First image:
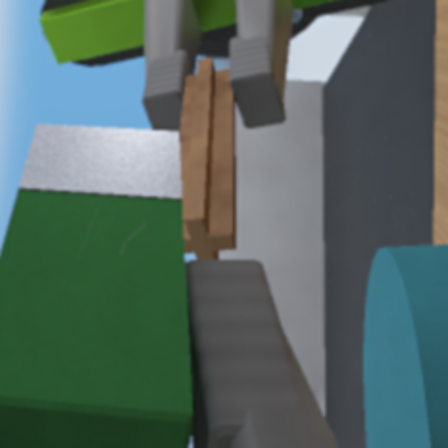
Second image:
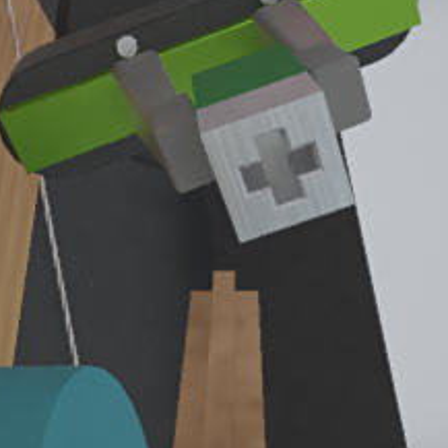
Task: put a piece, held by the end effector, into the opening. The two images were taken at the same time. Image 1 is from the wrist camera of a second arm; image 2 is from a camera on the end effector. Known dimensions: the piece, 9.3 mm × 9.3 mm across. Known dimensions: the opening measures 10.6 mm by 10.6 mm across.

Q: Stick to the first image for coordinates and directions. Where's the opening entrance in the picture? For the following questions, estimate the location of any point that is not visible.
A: (106, 184)
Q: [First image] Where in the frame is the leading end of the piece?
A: (201, 245)
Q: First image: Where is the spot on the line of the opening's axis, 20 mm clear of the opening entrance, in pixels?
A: (115, 98)
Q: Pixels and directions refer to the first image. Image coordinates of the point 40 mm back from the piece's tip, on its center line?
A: (209, 92)
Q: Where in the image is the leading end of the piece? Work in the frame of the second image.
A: (224, 299)
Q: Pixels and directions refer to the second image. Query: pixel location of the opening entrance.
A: (279, 169)
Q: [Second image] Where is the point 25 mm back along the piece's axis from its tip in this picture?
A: (220, 421)
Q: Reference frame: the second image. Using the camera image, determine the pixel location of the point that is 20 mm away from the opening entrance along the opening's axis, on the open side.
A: (306, 231)
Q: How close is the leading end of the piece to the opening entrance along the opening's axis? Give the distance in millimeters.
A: 5 mm
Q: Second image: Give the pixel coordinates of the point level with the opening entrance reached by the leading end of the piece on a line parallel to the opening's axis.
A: (222, 281)
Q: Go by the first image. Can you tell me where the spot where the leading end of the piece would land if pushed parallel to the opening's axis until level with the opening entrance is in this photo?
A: (203, 273)
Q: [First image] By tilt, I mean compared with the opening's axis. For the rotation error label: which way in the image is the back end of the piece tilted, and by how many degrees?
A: Right, 6°
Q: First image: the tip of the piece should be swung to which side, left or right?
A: right
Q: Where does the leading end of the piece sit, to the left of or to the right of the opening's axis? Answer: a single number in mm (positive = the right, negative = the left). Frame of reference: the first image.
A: +13
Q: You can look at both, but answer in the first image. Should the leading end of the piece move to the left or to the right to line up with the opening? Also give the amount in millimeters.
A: Left, 13 mm
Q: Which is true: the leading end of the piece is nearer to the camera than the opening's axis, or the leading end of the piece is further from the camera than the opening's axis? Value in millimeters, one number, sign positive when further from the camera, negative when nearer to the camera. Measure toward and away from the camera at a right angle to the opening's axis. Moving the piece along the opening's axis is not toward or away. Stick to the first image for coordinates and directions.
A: +14
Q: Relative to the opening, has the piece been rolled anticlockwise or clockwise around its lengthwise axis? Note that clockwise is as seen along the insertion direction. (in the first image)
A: Clockwise
